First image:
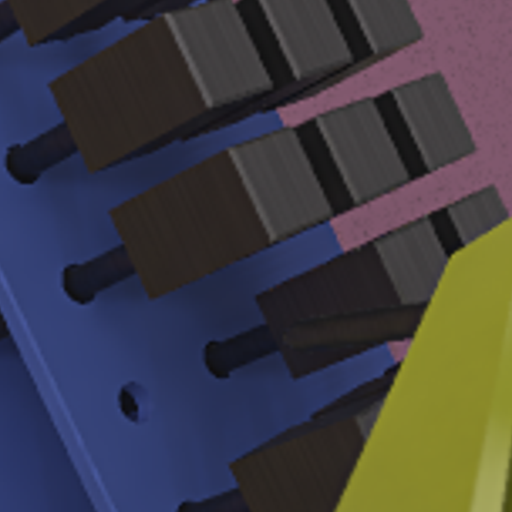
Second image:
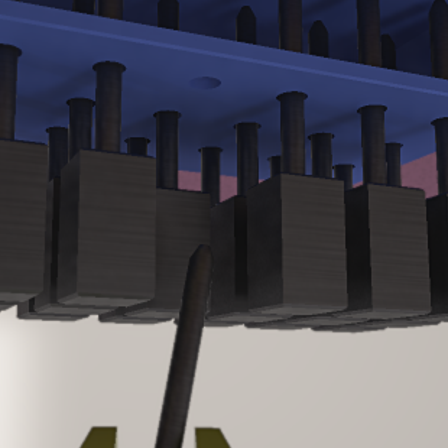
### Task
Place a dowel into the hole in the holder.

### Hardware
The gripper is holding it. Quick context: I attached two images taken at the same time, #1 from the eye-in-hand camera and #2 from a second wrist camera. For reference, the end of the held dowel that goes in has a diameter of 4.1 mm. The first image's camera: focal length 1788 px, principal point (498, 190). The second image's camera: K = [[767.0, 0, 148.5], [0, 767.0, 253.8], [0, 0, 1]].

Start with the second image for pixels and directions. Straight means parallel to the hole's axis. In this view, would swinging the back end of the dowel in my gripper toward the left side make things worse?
Yes

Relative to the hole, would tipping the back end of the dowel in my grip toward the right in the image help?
Yes

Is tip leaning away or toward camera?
away

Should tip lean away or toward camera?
toward

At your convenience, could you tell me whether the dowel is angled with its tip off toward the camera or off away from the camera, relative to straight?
Away
